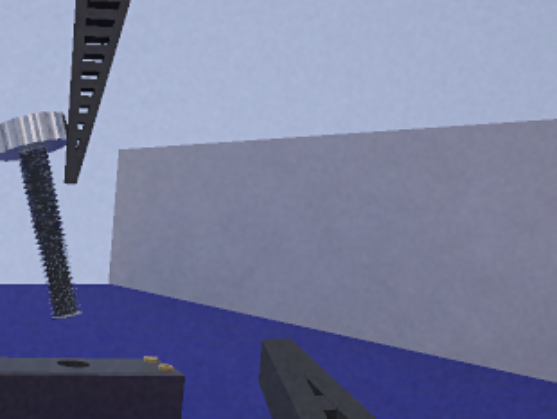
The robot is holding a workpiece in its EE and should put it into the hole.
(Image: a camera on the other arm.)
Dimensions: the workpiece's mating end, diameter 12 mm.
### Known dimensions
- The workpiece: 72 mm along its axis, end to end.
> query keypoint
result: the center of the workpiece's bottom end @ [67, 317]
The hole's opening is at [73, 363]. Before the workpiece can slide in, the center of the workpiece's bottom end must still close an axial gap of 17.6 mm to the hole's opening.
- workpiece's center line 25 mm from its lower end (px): [53, 251]
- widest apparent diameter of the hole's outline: 33 px
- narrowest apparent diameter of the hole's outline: 7 px
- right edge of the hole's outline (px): [90, 365]
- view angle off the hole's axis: 78 deg
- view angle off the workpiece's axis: 88 deg
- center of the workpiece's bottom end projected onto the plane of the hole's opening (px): [63, 363]
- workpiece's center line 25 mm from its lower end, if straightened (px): [71, 249]
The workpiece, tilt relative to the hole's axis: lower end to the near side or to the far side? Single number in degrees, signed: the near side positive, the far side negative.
6
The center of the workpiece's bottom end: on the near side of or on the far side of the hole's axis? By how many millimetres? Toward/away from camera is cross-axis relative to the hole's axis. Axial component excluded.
Unclear from this view: somewhere between 4.0 mm to the near side and 10.0 mm to the far side. I'd look again from closer, or from another side.
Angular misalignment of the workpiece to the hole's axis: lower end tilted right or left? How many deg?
16 deg right
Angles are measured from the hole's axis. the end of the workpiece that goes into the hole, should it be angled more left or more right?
left
